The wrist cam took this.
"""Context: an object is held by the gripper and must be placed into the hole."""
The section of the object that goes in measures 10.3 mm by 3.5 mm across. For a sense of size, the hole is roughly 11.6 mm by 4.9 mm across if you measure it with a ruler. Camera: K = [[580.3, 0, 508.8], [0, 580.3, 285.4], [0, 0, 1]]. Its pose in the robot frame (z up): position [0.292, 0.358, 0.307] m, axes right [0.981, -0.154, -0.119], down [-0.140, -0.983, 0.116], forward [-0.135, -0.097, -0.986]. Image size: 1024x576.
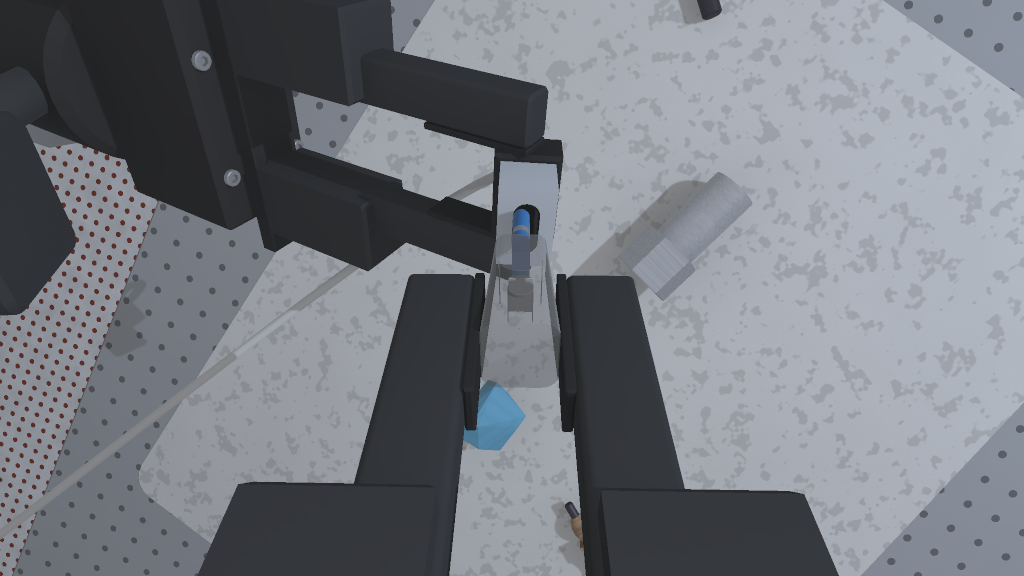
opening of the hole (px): (525, 229)
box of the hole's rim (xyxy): [513, 206, 537, 251]
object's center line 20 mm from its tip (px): (520, 282)
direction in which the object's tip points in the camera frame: [0.02, -0.61, 0.79]
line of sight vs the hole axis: 32°

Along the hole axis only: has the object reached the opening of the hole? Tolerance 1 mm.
yes
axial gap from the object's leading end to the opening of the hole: 0.7 mm
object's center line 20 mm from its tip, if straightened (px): (520, 282)
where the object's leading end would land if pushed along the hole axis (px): (521, 224)

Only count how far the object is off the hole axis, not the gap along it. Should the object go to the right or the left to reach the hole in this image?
The right

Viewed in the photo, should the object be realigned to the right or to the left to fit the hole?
Right

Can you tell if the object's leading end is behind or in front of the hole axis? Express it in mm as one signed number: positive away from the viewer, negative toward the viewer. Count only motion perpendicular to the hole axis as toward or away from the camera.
-1.1

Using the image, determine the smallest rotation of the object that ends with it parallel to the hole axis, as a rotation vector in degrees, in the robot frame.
[0, 0, 0]

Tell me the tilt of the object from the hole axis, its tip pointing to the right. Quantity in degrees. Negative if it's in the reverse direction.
0

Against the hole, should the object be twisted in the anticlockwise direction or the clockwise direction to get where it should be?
clockwise

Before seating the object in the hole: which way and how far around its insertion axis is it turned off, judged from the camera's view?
counterclockwise 3°

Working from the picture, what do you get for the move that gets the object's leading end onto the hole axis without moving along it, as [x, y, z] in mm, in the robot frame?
[0.7, -1.1, -0.7]
